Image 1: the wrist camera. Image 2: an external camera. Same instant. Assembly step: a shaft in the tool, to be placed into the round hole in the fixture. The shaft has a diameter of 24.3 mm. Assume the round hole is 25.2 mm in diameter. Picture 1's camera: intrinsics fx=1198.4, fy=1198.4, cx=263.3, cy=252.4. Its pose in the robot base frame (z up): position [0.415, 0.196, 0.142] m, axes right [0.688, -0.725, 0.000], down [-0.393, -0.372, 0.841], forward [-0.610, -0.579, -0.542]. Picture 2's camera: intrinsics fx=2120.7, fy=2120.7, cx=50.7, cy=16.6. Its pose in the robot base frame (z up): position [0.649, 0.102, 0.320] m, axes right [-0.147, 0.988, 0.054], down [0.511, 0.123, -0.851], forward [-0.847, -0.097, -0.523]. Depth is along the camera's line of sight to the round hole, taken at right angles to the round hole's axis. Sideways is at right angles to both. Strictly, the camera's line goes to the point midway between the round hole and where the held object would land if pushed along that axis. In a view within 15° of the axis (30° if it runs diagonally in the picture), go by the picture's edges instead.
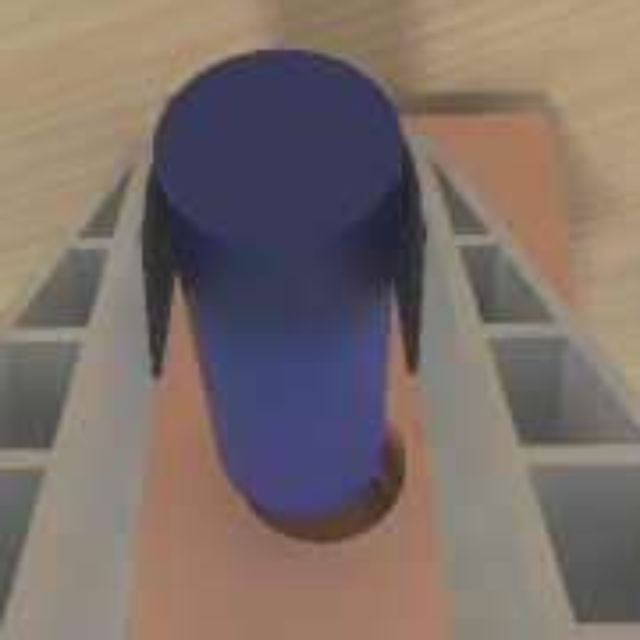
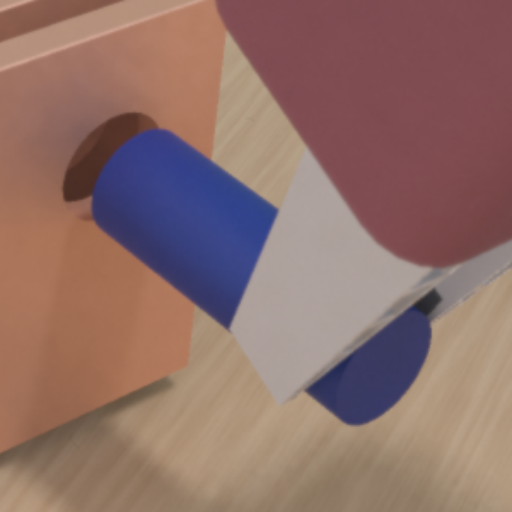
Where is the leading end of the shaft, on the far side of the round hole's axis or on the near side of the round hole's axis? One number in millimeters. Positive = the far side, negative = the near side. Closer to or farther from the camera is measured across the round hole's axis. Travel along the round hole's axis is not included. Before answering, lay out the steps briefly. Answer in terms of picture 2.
Picture 2: leading end at [138, 181], round hole at [112, 167]
Picture 1: leading end at [299, 435], round hole at [320, 460]
Let g be the gap along the axis, d the offset away from picture 2's camera, and s the offset downward in picture 2
s ≈ -0.9 mm
In picture 2 it looks 5.8 mm out along the axis: 0.78 g + 0.62 d = 5.8
In picture 1 it looks -3.2 mm across the axis (right is positive): -0.73 d + 0.69 s = -3.2
Solving: g = 4.6 mm, d = 3.5 mm
Final answer: 3.5
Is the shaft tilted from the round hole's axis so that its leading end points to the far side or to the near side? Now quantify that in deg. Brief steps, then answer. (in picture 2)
If it were straight, the shaft would be seen about 52° from end-on
It's seen about 54° from end-on
Its back end leans 54 - 52 = 2° to the far side, so its leading end points to the near side
Final answer: 2 degrees to the near side
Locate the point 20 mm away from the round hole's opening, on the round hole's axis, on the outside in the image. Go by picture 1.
[323, 400]
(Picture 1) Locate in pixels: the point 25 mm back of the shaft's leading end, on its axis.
[293, 353]
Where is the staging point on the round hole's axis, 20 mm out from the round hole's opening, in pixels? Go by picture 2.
[175, 218]
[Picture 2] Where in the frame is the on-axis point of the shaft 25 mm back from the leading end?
[221, 245]
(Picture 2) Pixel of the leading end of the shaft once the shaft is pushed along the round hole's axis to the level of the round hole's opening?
[124, 170]
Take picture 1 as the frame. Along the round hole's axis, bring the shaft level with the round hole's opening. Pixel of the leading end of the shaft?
[299, 447]
